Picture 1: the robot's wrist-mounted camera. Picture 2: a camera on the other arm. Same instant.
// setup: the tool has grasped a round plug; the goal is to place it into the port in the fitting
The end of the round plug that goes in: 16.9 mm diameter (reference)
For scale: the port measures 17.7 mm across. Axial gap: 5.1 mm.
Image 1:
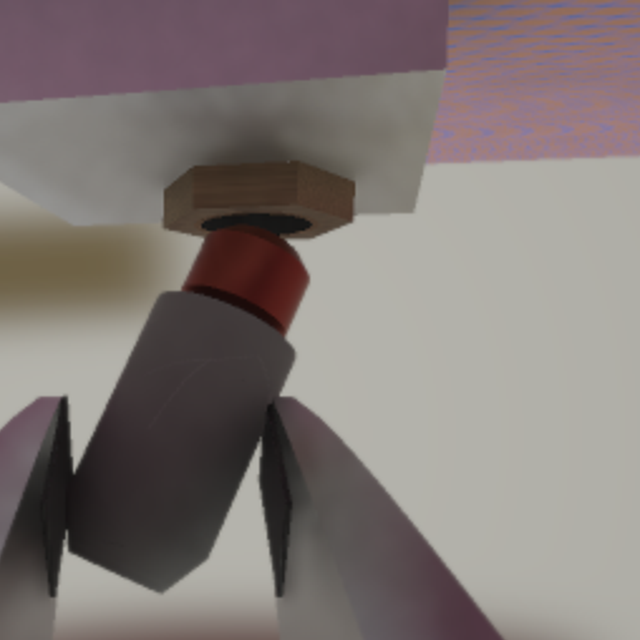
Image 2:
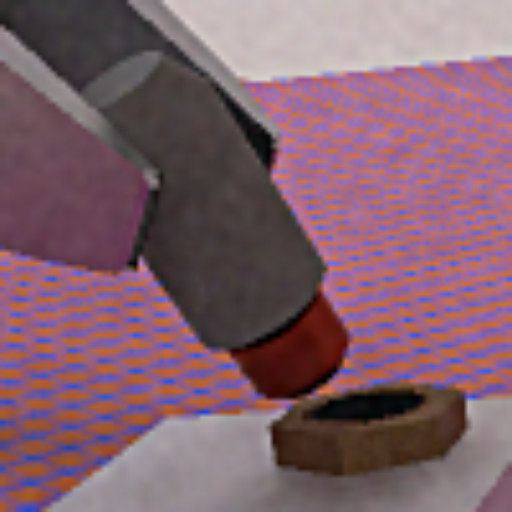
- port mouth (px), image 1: x=256, y=225
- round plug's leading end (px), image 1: x=263, y=247
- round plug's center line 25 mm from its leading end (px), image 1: x=195, y=396
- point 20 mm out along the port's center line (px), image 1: x=253, y=351
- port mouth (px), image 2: x=367, y=407
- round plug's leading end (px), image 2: x=310, y=374
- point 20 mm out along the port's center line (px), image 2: x=347, y=276
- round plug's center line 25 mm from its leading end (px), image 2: x=222, y=242
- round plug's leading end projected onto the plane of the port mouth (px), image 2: x=315, y=406
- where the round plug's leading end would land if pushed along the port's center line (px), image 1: x=264, y=212

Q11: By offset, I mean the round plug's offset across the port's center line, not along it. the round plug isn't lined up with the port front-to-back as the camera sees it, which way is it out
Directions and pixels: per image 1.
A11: forward, toward the camera

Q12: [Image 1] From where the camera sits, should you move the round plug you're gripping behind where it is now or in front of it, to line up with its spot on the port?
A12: Behind

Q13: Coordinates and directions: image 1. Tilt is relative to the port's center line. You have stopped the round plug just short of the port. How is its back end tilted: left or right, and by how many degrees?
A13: Left, 22°

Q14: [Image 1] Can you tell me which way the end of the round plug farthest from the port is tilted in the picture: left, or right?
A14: Left

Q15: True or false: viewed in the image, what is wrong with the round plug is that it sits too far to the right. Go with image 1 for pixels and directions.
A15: True

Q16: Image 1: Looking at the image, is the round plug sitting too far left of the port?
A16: No

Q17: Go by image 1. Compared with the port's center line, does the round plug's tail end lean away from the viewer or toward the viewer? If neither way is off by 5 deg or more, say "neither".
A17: toward

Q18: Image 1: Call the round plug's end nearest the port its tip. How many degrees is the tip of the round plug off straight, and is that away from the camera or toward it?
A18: 15°, away from the camera

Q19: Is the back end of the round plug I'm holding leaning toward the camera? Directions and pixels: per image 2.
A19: Yes.

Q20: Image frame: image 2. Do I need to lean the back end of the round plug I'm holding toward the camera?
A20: No.
